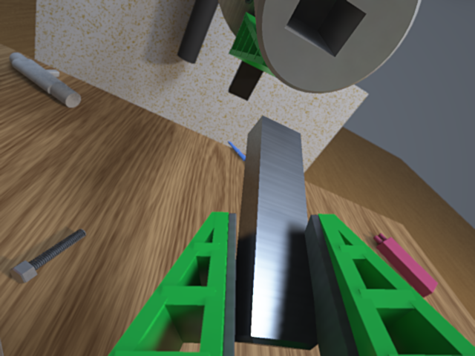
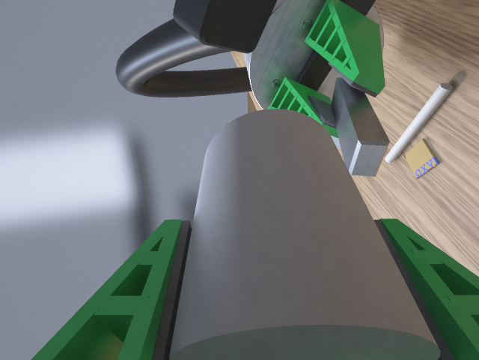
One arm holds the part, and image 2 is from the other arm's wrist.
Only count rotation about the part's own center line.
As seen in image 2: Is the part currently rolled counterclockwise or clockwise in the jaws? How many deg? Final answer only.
counterclockwise, 25.8 degrees

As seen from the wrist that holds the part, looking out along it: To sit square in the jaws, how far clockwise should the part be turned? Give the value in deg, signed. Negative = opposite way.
-25.8

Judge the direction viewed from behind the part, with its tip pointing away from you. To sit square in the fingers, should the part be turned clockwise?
no

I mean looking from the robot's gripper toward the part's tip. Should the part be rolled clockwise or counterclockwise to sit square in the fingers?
counterclockwise
